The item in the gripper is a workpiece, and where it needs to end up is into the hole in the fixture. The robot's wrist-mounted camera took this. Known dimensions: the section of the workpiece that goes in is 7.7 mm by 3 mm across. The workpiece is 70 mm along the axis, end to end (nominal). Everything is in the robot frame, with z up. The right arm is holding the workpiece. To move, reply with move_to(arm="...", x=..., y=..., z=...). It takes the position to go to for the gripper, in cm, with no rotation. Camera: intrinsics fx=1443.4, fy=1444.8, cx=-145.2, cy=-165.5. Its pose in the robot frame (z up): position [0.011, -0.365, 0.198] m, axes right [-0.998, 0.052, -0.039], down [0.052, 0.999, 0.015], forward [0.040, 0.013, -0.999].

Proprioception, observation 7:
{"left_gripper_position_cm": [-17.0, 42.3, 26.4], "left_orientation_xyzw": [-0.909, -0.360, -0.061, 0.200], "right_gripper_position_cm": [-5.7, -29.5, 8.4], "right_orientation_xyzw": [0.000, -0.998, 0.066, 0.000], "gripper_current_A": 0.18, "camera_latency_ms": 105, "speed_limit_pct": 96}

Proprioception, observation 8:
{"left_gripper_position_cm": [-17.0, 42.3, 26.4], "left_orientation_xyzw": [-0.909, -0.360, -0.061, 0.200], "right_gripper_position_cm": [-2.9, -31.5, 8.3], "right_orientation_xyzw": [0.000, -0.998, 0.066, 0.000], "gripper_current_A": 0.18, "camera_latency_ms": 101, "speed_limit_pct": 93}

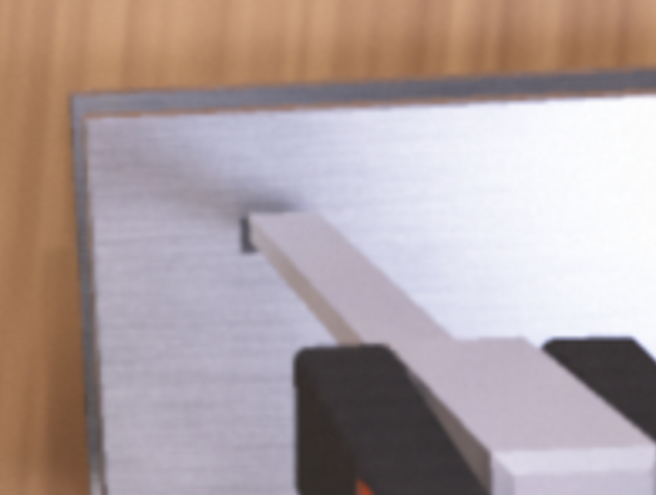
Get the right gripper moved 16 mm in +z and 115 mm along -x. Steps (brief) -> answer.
Now at [-2.9, -31.5, 8.3]
Move by [-11.5, 0.0, 1.6]
x: -2.9 - 11.5 = -14.4
y: -31.5 + 0.0 = -31.5
z: 8.3 + 1.6 = 9.9
Answer: move_to(arm="right", x=-14.4, y=-31.5, z=9.9)
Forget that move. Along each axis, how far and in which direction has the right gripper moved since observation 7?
[2.8, -2.0, -0.1]
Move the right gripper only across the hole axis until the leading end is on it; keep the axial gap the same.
move_to(arm="right", x=-2.9, y=-31.3, z=8.3)
